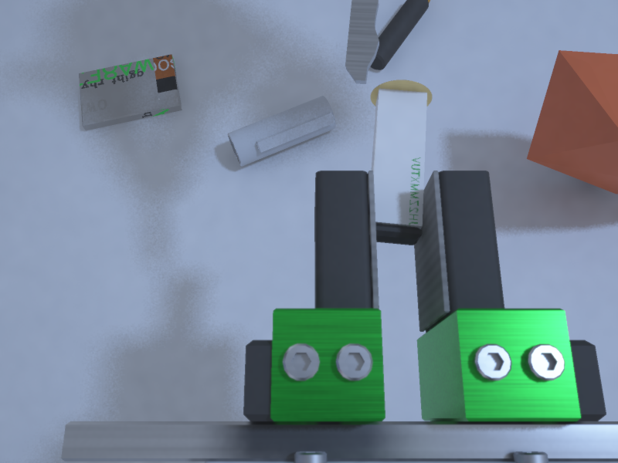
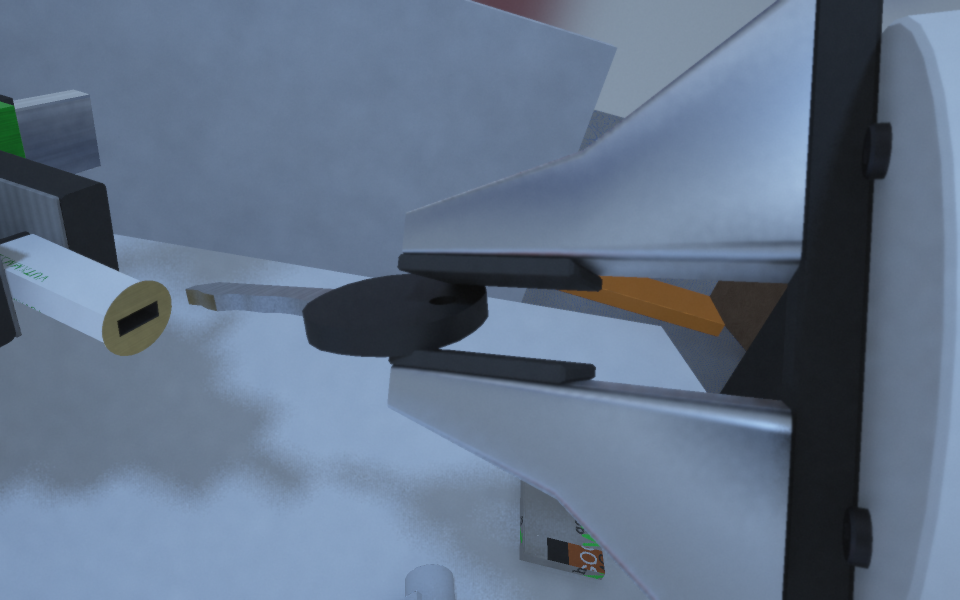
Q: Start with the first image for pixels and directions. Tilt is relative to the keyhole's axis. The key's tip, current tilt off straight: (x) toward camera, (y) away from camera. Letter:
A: y

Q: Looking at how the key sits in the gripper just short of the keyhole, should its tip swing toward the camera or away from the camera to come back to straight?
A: Its tip should swing 19° toward the camera.

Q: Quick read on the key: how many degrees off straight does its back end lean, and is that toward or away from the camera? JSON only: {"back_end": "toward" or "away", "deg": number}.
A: {"back_end": "toward", "deg": 19}

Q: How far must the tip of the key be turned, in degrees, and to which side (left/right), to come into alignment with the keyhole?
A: 2 degrees, right

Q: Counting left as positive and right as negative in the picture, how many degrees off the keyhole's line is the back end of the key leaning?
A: -2°

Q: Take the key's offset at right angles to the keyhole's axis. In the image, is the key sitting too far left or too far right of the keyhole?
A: Left

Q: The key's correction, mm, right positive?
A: 8.8 mm

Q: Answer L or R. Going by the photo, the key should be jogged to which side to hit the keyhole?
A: R

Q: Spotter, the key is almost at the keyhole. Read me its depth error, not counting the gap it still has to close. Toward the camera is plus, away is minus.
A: +1.8 mm
